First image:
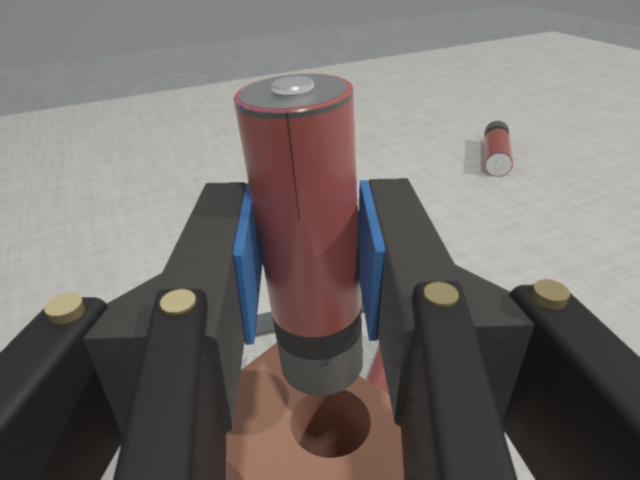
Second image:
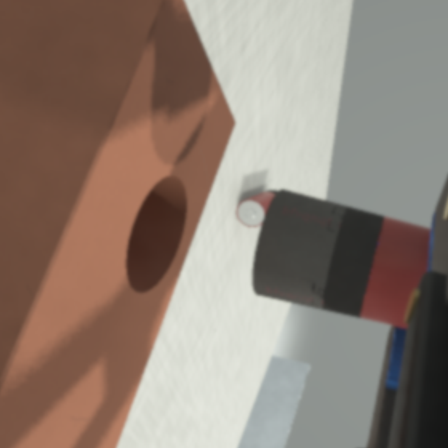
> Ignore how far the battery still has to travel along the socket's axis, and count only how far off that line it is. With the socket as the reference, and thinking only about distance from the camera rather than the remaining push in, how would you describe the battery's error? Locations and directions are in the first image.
Further from the camera than the target
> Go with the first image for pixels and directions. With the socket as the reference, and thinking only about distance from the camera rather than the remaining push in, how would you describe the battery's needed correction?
Closer to the camera
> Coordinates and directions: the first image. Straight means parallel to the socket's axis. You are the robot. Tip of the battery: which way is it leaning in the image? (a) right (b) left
a
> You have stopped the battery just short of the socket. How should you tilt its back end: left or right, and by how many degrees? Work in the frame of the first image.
Right, 3°
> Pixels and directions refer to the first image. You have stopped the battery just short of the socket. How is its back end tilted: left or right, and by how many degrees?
Left, 3°
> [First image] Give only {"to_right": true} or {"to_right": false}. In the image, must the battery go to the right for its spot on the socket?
{"to_right": true}
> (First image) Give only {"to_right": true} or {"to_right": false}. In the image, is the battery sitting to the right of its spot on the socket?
{"to_right": false}
